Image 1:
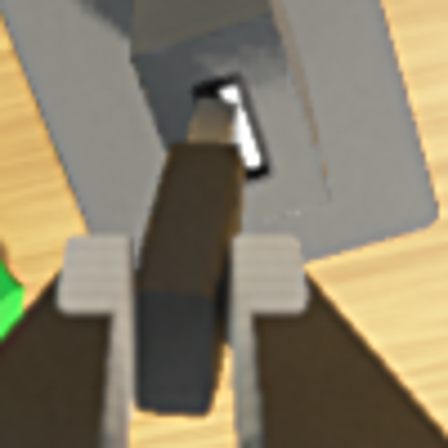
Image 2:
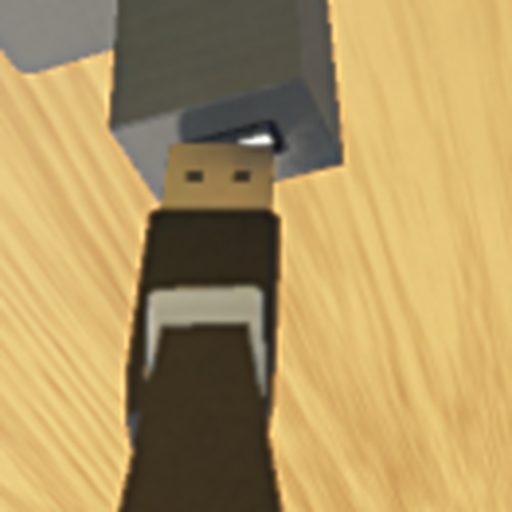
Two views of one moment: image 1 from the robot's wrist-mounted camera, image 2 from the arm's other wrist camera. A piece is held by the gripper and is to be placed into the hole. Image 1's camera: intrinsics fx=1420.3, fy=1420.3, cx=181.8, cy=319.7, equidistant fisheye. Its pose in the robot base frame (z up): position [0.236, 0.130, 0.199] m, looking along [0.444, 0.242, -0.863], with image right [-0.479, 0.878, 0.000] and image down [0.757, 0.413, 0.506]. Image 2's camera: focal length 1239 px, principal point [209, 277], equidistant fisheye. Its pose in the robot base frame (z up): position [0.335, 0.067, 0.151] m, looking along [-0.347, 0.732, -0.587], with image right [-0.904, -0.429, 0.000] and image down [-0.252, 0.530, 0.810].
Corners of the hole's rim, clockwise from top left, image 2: [172, 149], [271, 123], [284, 149], [187, 173]
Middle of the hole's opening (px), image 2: [228, 149]
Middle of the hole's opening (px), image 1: [234, 132]
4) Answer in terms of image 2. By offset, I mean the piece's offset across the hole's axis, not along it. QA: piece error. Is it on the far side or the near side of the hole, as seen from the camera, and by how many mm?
Near side, 1.8 mm
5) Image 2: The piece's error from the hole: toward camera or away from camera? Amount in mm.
Toward camera, 1.8 mm.
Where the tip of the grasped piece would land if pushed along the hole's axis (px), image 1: [217, 137]
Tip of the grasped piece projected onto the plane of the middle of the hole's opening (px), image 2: [222, 138]
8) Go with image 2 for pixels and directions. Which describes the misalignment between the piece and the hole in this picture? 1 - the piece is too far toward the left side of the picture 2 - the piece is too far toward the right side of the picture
1
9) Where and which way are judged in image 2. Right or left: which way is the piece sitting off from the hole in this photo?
left
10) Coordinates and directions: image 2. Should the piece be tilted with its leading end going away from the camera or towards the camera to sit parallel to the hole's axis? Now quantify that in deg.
Towards, 7 deg
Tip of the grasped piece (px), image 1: [217, 148]
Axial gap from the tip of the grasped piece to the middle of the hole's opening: 2.9 mm
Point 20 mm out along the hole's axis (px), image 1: [240, 211]
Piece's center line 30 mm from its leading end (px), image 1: [185, 297]
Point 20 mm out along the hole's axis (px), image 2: [230, 287]
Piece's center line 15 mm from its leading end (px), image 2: [213, 250]
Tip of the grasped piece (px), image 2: [222, 157]
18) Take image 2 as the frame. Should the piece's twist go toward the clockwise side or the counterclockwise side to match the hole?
counterclockwise
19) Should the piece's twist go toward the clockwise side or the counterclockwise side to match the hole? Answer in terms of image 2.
counterclockwise
